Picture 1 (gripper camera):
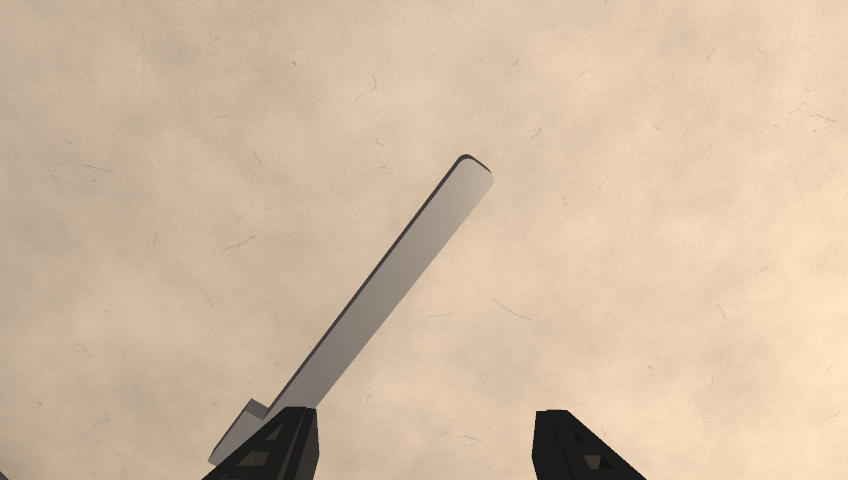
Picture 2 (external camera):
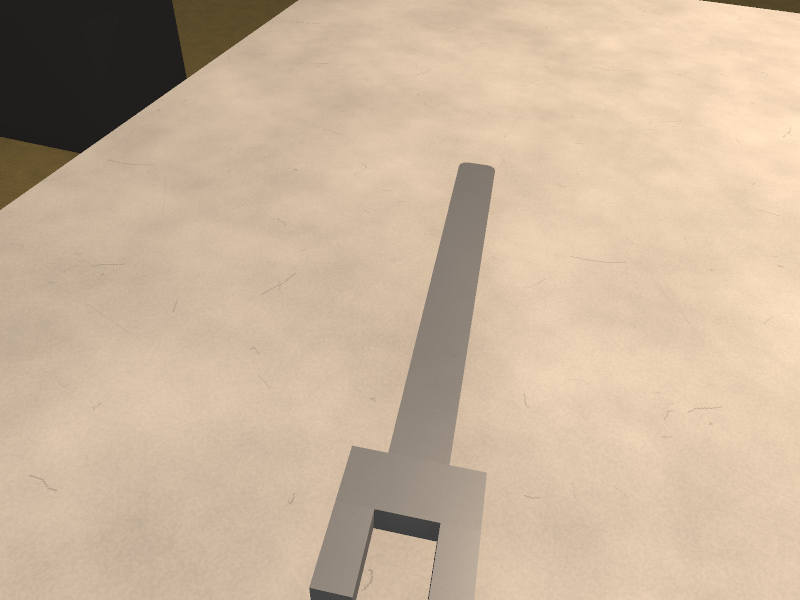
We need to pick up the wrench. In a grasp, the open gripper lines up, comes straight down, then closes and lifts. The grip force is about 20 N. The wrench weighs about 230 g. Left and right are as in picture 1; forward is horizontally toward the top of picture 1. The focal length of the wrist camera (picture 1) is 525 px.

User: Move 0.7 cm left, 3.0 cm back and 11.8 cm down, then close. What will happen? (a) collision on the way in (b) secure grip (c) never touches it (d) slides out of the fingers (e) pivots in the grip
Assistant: a
